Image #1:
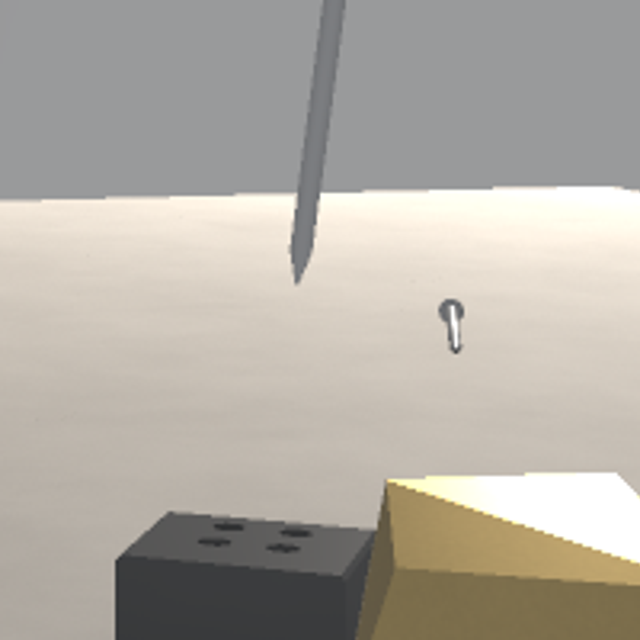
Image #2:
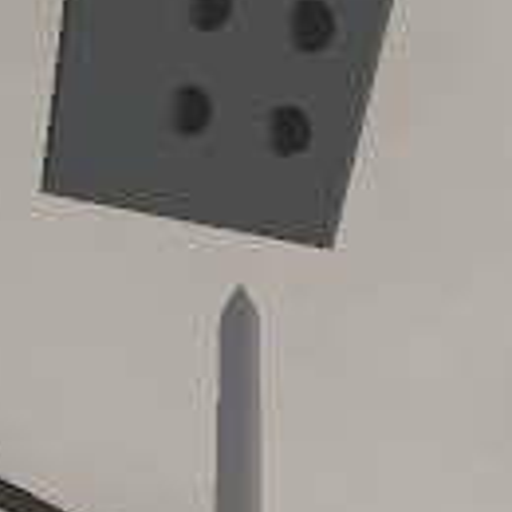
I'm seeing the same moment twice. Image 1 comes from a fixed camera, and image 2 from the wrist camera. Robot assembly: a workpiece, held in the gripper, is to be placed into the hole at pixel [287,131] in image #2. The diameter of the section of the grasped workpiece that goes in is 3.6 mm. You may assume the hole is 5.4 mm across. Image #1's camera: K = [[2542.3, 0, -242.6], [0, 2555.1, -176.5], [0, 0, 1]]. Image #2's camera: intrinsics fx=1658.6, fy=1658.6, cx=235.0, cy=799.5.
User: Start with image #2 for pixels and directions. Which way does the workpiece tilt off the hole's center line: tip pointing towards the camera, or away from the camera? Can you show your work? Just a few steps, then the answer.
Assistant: Tip at [240, 287]
20 mm back along its center line: [239, 418]
If it were straight, that would be at [240, 388]
The difference has a component of 31.5 px away from the camera
At about 11.35 px/mm, that's 31.5 / 11.35 = 2.8 mm
Its tail end leans asin(2.8 / 20) = 8° that way, so its tip points towards the camera
Answer: Towards

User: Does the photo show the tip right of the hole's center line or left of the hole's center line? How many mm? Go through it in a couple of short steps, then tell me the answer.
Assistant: Tip at [240, 287], hole at [287, 131]
Gap along the axis ≈ 40.4 mm
Pushed straight in, it lands at [239, 135]
Its miss has a component of 47.8 px left
Scale that way ≈ 9.24 px/mm
Offset = 47.8 / 9.24 = 5.2 mm
Answer: 5.2 mm left
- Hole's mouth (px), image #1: [296, 533]
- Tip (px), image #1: [296, 284]
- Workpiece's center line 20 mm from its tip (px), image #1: [313, 160]
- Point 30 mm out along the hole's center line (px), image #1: [294, 345]
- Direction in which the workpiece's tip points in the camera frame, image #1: [-0.13, 0.99, -0.01]
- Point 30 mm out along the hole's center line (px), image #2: [294, 238]
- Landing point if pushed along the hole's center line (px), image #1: [299, 540]
